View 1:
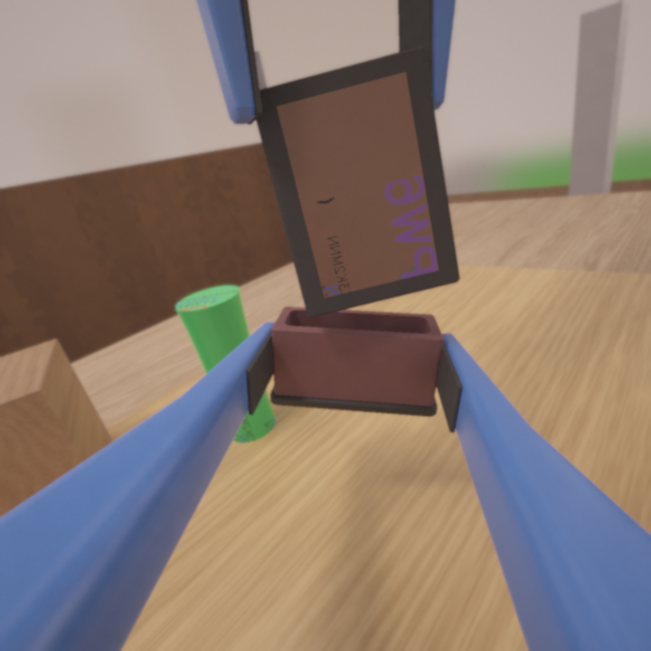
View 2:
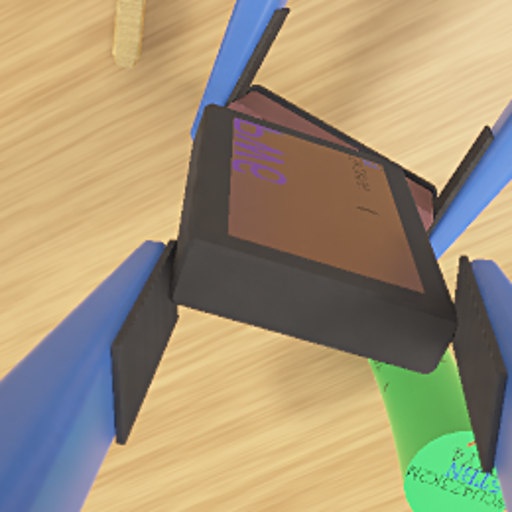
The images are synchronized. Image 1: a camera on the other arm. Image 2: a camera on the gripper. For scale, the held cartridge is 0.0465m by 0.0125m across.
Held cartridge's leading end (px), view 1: (381, 296)
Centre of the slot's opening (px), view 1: (356, 321)
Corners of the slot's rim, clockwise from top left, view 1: (291, 309), (426, 316), (432, 334), (282, 325)
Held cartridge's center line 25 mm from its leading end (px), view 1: (364, 215)
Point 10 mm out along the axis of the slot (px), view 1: (358, 293)
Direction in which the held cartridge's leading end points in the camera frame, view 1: [0.24, 0.94, 0.25]
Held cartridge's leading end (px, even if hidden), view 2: (297, 157)
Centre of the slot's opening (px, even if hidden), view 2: (311, 196)
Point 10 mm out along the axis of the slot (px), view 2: (306, 206)
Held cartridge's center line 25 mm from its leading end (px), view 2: (303, 208)
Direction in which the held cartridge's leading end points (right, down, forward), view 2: [0.00, -0.50, 0.87]
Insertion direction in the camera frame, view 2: [0.18, -0.29, 0.94]
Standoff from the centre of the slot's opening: 12.4 mm
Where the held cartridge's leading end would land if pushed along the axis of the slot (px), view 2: (304, 148)
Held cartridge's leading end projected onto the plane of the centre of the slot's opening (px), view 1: (378, 333)

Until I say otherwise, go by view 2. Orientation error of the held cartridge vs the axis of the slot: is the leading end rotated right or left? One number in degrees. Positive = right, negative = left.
-10.5

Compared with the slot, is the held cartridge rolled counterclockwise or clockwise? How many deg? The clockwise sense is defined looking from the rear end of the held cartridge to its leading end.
8.0 degrees counterclockwise

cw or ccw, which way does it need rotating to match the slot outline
cw

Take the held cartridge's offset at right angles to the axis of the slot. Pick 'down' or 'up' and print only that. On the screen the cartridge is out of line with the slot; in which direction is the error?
up

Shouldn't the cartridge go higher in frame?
No

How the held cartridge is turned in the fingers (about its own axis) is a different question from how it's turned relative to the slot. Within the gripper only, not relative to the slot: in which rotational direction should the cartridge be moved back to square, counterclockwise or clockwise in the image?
Counterclockwise

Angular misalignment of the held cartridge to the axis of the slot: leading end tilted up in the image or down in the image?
Up

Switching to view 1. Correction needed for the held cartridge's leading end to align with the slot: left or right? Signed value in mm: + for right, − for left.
-7.3

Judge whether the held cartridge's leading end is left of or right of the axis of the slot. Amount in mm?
7.3 mm right
